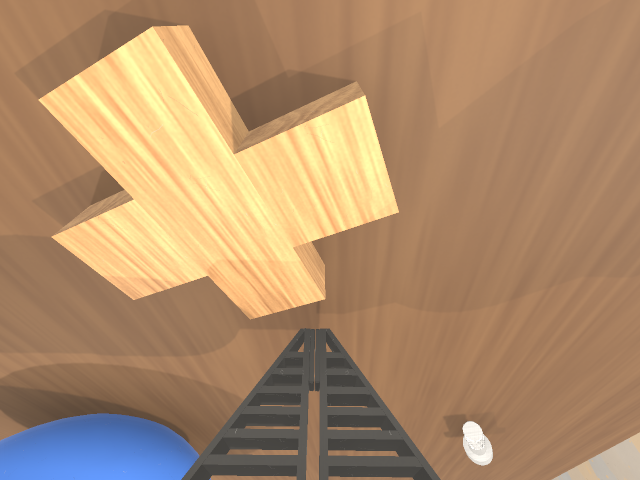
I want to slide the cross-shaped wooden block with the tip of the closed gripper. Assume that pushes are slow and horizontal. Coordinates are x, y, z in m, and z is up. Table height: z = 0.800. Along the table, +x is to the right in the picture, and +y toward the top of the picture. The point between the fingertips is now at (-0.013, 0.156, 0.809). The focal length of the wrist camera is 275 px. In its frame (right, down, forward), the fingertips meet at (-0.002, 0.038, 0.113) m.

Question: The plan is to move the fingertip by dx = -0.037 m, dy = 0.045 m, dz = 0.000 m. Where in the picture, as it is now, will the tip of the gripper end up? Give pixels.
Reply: (192, 249)

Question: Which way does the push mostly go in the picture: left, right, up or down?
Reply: left

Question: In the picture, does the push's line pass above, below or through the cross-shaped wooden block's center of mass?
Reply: Below it

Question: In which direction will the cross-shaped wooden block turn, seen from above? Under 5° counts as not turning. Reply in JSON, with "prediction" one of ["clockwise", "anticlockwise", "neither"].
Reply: {"prediction": "clockwise"}

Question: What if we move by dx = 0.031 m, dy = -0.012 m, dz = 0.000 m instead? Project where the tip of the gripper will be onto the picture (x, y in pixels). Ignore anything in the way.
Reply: (385, 349)
